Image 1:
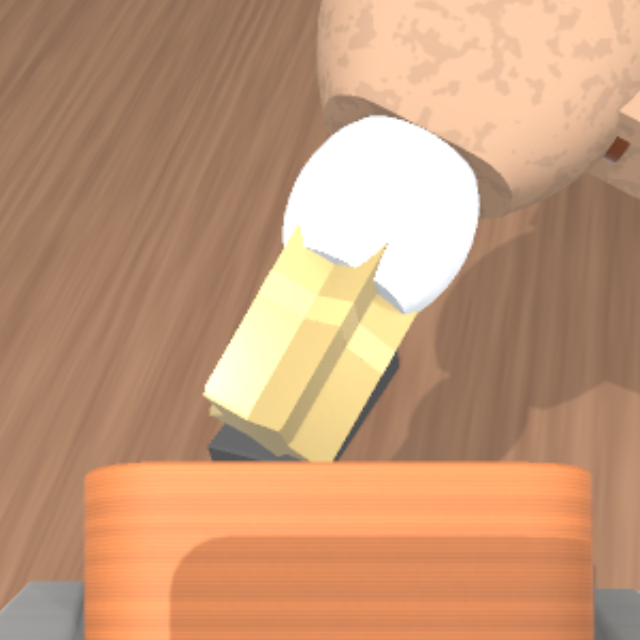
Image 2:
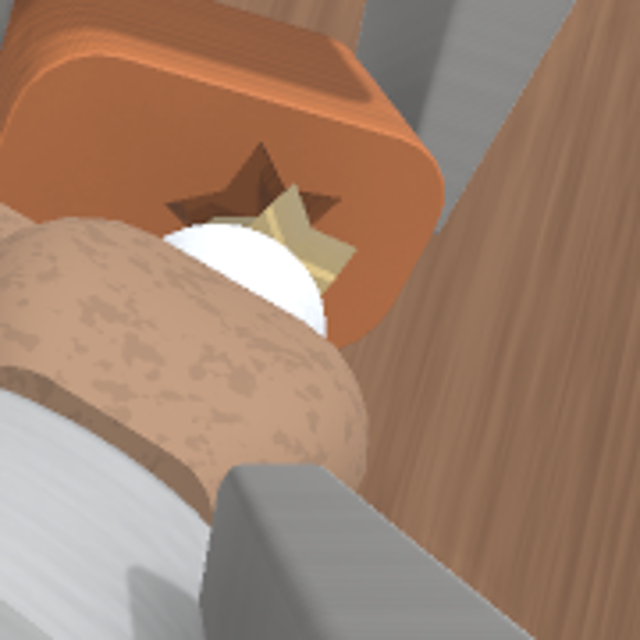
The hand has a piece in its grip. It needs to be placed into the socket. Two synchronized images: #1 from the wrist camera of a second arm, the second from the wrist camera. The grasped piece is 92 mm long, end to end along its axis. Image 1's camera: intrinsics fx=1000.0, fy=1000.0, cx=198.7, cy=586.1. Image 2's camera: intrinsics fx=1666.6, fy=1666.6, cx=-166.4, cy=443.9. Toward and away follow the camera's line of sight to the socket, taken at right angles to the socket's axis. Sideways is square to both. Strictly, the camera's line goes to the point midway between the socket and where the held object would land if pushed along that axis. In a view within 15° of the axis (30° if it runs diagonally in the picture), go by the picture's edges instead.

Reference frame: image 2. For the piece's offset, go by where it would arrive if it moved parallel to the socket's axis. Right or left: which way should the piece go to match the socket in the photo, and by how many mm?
Left, 1.5 mm
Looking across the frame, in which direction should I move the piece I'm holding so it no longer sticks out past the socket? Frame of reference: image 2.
To the left.
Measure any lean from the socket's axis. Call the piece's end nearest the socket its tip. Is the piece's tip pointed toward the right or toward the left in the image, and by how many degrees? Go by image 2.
Toward the right, 18°
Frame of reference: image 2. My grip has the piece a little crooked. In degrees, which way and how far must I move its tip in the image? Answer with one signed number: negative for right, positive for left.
18°
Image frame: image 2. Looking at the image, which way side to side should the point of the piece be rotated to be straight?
Left
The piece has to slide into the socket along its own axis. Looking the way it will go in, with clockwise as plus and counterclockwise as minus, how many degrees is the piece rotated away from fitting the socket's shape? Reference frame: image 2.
+5°
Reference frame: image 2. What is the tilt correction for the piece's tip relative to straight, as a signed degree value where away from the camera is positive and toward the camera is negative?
-24°
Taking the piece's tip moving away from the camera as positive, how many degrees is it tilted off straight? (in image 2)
24°
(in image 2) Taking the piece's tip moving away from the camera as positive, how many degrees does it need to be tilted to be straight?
-24°
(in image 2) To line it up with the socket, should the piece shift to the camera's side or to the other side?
the camera's side
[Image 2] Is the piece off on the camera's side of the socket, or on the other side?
the other side
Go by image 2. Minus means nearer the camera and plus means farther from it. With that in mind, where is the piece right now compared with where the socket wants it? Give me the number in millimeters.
+1.6 mm
